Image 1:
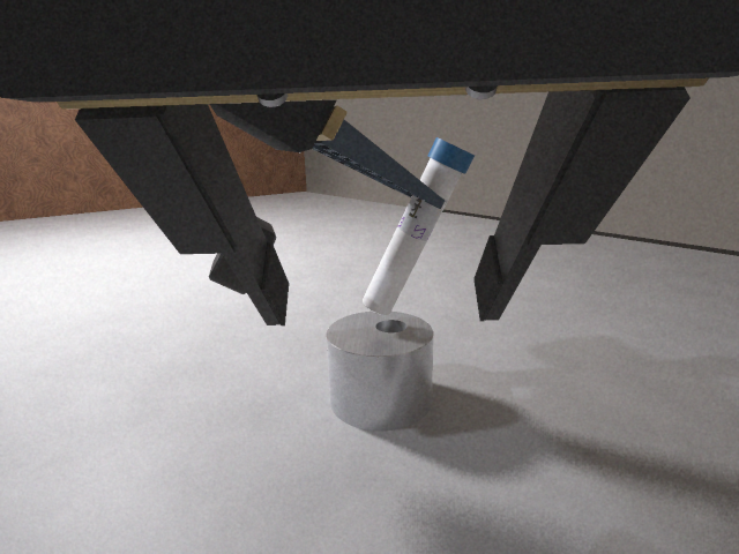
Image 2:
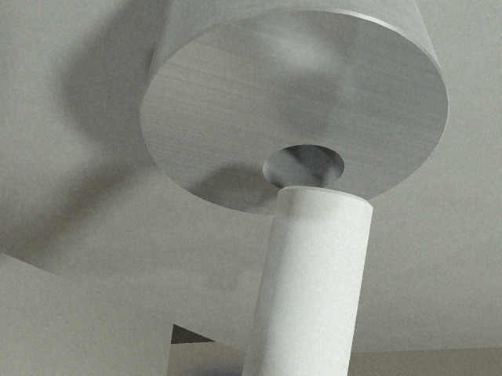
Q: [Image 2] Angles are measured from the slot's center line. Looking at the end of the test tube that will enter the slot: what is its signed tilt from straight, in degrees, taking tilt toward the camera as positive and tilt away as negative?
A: 21.2°
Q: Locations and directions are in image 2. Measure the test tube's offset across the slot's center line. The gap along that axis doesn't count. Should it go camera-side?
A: No.
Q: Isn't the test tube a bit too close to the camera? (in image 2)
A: Yes
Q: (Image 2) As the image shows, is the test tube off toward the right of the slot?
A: Yes
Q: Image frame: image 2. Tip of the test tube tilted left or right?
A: Right
